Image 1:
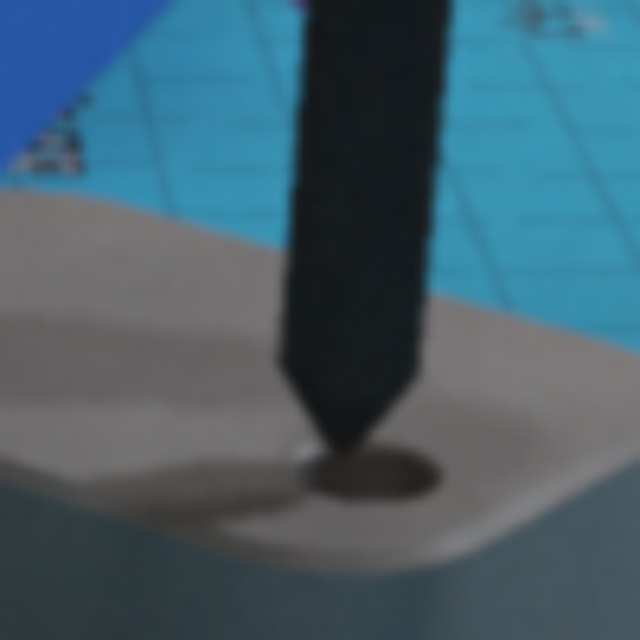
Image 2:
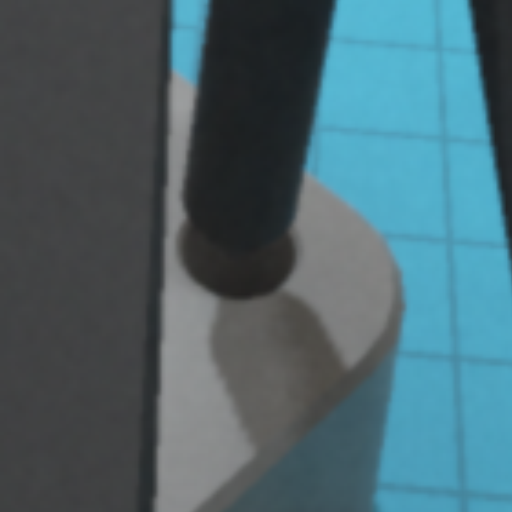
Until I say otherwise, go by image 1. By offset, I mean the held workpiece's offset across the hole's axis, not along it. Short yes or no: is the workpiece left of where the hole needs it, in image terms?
Yes

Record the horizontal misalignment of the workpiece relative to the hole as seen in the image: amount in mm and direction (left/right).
1.6 mm left

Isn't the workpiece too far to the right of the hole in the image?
No

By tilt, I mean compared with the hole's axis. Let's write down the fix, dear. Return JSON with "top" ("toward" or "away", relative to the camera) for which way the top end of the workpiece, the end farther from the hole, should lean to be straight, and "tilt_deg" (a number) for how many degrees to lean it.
{"top": "away", "tilt_deg": 3.2}

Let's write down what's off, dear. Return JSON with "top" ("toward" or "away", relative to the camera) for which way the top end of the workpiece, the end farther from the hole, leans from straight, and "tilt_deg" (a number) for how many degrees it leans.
{"top": "toward", "tilt_deg": 3.2}

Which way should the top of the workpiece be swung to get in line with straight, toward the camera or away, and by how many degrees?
Away from the camera, 3.2°
